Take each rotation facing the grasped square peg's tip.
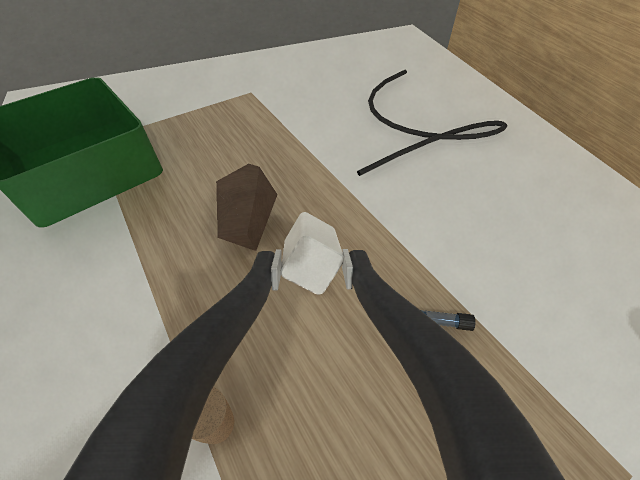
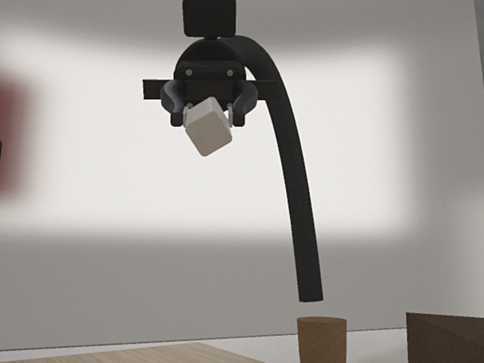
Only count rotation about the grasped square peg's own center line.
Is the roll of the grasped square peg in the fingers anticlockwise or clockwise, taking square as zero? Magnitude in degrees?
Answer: Anticlockwise, 31 degrees
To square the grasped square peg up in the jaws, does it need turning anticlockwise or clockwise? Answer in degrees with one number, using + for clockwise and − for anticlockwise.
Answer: +31
